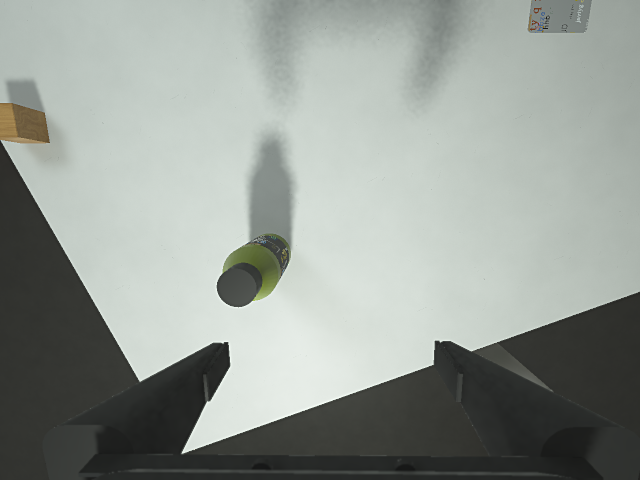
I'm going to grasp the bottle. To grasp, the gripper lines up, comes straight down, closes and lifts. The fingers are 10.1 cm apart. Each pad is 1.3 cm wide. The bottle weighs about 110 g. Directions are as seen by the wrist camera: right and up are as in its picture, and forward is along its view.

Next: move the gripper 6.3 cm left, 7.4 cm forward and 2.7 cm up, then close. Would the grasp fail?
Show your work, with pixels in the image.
Open fingertips: [180, 278] and [310, 276]
Their height above the table: 8.9 cm
Way in: clear.
The fingers overlap it by 2.2 cm from their tips.
Width at the pads: 3.1 cm
Once gripped, the pads press on it about 30° from head-on.
Weight: about 110 g
Center of mass: [259, 265], 0.1 cm horizontally from the middle of where it's gripped
The pads can hold that.
Answer: No
